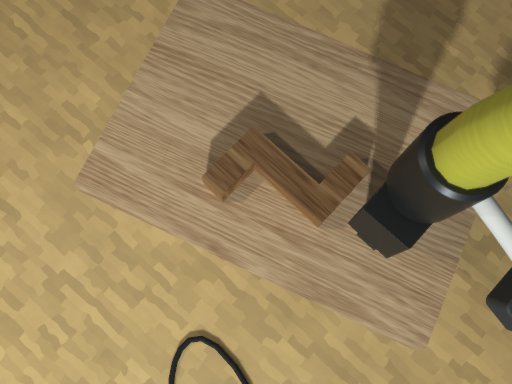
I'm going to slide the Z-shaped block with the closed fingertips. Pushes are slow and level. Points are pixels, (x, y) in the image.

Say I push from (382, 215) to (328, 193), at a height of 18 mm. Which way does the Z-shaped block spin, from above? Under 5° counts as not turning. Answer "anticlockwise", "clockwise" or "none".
none
